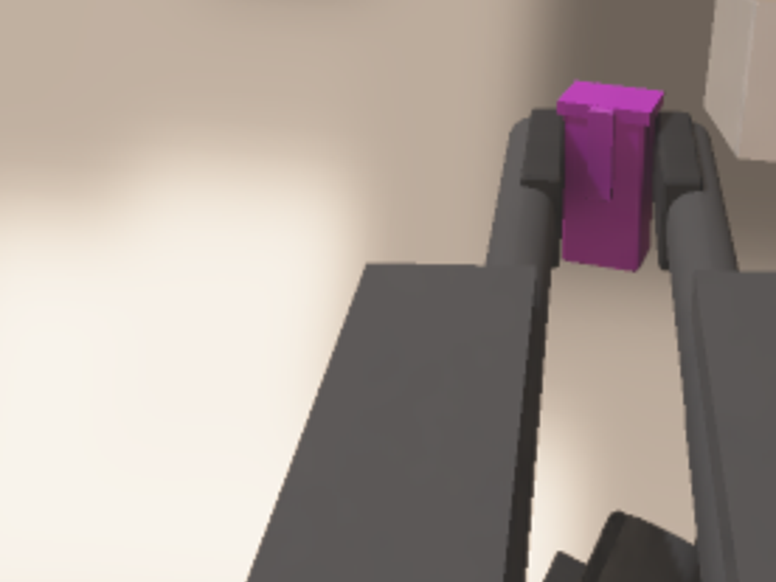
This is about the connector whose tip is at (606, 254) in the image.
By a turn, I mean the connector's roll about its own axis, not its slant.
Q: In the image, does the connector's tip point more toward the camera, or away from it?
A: Away
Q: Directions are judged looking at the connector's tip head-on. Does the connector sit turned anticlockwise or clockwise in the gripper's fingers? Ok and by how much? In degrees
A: 15.7° anticlockwise
